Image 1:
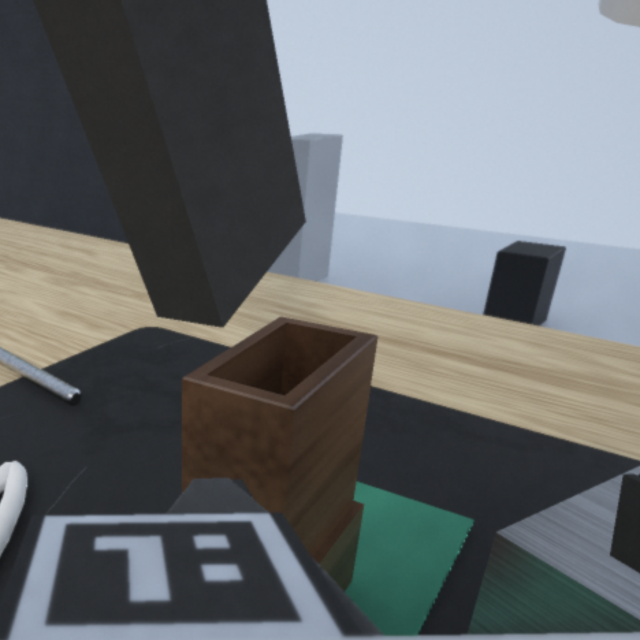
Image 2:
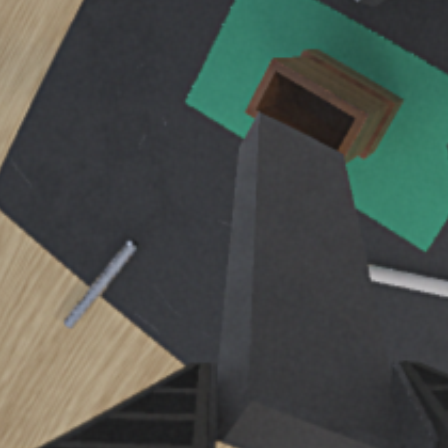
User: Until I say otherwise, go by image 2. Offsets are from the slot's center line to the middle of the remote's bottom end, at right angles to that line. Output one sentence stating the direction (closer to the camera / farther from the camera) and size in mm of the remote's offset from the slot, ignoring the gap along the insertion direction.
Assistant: The remote is 4.2 mm farther from the camera.
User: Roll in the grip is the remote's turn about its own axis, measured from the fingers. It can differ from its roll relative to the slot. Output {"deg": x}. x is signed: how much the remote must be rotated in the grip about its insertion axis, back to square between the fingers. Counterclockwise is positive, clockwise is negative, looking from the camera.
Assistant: {"deg": 26}
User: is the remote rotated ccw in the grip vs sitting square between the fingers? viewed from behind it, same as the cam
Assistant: no
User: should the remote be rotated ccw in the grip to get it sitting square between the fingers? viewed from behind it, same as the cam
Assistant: yes
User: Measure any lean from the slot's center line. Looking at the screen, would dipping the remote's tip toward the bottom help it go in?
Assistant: Yes
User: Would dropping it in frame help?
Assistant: No
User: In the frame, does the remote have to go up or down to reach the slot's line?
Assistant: It has to go up in the frame.
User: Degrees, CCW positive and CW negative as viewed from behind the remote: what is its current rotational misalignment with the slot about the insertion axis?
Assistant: -2°
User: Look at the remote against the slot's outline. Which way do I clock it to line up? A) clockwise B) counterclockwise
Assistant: B
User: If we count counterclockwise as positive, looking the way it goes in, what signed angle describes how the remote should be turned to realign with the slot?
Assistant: 2°
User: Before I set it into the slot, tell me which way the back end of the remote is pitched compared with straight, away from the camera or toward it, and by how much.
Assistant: Toward the camera by 11°
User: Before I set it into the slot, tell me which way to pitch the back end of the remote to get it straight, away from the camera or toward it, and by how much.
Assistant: Away from the camera by 11°
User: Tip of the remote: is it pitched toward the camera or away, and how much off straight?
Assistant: Away, 11°
